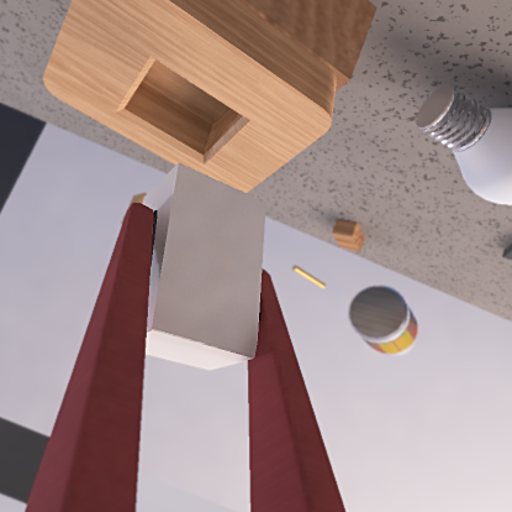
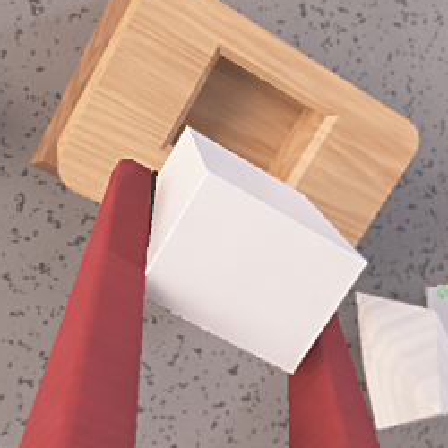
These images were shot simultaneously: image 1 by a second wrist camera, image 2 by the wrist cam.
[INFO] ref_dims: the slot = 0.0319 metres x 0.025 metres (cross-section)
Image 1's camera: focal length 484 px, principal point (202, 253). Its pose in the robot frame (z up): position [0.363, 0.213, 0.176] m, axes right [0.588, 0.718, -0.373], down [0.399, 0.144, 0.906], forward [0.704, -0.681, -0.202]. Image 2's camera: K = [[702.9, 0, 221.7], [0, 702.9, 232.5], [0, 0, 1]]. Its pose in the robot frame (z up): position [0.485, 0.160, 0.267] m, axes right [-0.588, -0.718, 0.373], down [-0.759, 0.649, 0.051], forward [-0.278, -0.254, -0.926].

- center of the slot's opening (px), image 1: (180, 116)
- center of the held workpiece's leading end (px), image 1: (204, 198)
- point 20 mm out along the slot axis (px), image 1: (164, 162)
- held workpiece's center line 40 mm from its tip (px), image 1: (185, 340)
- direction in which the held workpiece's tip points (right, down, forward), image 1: [0.11, -0.89, 0.44]
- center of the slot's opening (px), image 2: (251, 132)
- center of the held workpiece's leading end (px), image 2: (219, 204)
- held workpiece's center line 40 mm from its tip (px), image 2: (249, 271)
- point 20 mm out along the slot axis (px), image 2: (274, 152)
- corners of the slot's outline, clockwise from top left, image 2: (222, 55), (328, 118), (277, 203), (170, 147)
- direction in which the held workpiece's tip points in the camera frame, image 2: [-0.11, -0.29, 0.95]
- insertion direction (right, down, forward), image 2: [-0.22, -0.35, 0.91]
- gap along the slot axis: 35 mm
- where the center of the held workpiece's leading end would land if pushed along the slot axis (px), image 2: (188, 159)
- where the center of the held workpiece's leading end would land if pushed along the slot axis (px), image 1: (228, 110)
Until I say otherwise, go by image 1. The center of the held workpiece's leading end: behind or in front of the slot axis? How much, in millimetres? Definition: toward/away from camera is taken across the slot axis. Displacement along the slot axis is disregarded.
in front, 9 mm
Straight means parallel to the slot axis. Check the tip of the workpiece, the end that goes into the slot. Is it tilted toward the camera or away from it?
Toward the camera
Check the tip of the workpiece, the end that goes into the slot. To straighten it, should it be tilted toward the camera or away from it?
Away from it
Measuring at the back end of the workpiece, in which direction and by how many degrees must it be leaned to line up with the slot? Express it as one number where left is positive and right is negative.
+7°
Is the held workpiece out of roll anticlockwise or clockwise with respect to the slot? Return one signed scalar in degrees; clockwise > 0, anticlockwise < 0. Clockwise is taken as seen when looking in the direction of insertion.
1
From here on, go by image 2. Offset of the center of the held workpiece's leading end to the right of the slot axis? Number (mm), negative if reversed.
-16
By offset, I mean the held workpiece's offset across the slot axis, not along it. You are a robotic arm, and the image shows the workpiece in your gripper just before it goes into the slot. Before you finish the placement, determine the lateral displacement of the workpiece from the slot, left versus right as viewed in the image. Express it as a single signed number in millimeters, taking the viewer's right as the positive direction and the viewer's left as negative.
-16 mm
